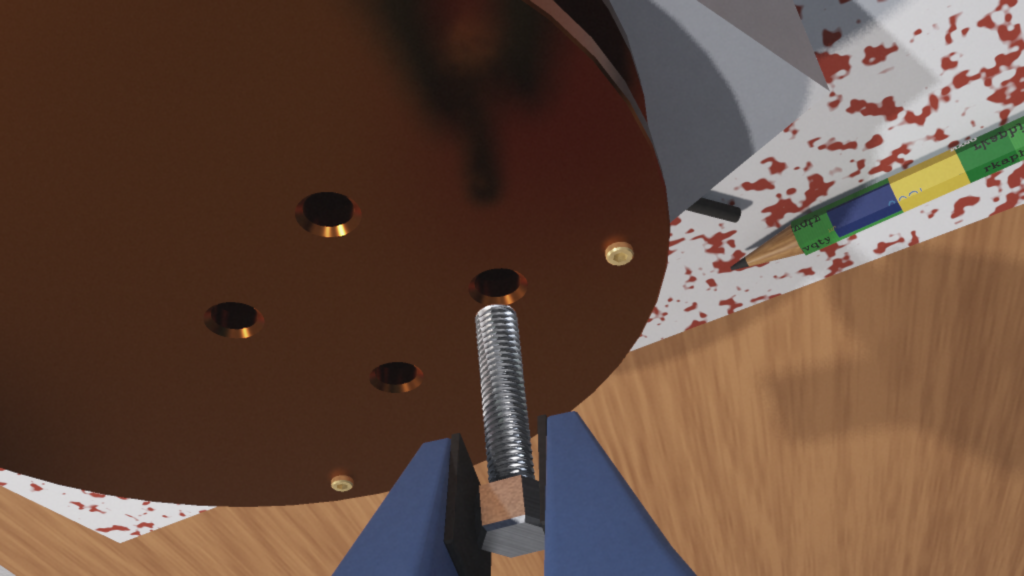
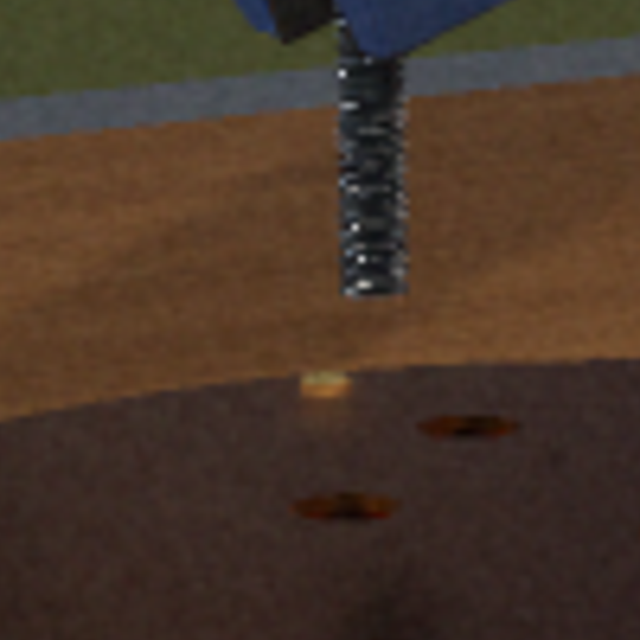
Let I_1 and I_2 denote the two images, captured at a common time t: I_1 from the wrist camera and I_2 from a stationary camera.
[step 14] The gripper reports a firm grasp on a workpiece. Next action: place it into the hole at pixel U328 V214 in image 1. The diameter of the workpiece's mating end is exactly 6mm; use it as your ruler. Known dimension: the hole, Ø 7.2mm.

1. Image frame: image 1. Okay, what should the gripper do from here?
Shift the workpiece 23.0 mm left and 8.6 mm closer to the camera. Then guide it straight in.
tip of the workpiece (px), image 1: [496, 315]
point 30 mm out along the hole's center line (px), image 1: [321, 394]
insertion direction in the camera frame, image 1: [-0.08, -0.77, 0.64]
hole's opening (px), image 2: [346, 507]
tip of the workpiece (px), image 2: [373, 295]
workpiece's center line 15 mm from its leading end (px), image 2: [371, 114]
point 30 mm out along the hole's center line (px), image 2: [340, 125]
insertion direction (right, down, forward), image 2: [0.01, 0.96, 0.27]
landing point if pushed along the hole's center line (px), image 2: [375, 438]
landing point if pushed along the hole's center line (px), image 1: [490, 251]
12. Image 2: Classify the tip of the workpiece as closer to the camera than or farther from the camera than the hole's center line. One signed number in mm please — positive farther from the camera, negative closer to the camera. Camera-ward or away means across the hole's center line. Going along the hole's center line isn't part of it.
24.4
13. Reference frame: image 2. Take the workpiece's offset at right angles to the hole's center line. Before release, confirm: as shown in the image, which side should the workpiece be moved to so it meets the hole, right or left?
Left
